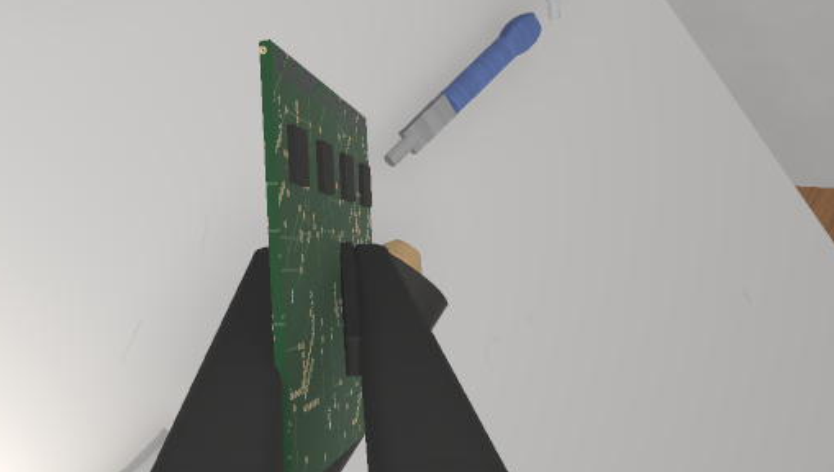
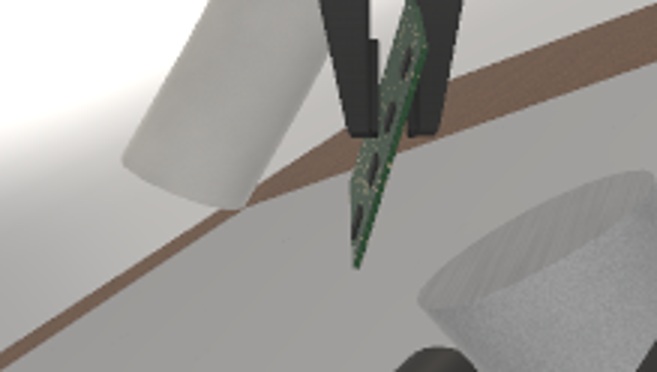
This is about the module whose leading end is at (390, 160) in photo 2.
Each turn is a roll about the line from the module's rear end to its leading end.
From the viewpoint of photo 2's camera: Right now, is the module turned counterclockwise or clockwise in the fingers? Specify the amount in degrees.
15° clockwise
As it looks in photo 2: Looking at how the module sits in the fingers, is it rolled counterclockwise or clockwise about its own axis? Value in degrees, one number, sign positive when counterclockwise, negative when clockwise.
-15
